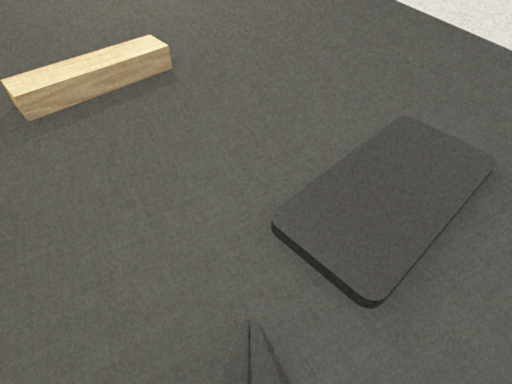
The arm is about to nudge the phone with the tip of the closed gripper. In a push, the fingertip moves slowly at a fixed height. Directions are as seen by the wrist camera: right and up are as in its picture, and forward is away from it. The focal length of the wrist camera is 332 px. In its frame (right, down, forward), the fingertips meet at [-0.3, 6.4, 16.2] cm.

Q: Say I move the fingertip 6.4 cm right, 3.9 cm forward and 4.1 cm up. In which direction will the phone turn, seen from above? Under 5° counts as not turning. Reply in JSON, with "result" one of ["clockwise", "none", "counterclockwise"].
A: {"result": "none"}
